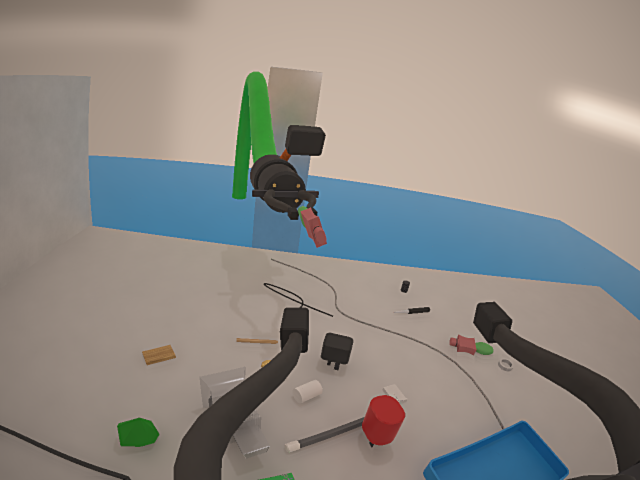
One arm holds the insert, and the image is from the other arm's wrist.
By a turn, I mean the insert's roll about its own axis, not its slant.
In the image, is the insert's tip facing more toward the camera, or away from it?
toward
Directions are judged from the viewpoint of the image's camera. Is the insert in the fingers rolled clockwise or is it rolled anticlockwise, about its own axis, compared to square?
anticlockwise
